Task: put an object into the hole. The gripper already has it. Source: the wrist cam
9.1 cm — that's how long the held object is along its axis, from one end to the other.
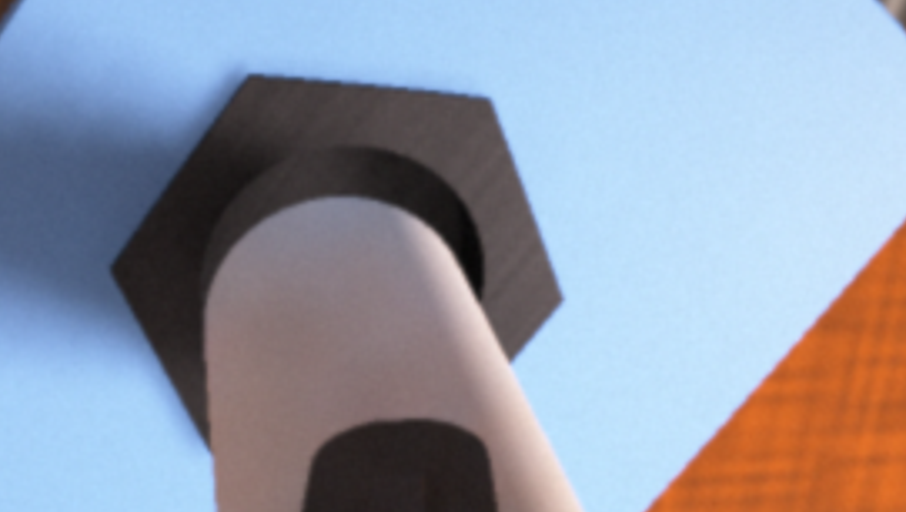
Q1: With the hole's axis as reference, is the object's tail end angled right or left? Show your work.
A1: Tip at (337, 322)
20 mm back along its center line: (360, 408)
If it were straight, that would be at (369, 405)
The difference has a component of 8.7 px left
At about 10.68 px/mm, that's 8.7 / 10.68 = 0.8 mm
Its tail end leans asin(0.8 / 20) = 2° that way, so its tip points right
Answer: Left
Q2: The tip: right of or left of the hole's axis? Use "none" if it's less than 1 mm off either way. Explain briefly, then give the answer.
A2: Tip at (337, 322), hole at (345, 283)
Gap along the axis ≈ 10.5 mm
Pushed straight in, it lands at (323, 286)
Its miss has a component of 20.8 px left
Scale that way ≈ 8.78 px/mm
Offset = 20.8 / 8.78 = 2.4 mm
Answer: Left
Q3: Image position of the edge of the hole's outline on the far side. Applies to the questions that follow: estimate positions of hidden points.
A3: (391, 400)
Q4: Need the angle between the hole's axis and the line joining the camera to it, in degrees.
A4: 23
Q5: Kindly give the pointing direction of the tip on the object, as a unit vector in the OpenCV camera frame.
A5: [-0.16, -0.58, 0.80]
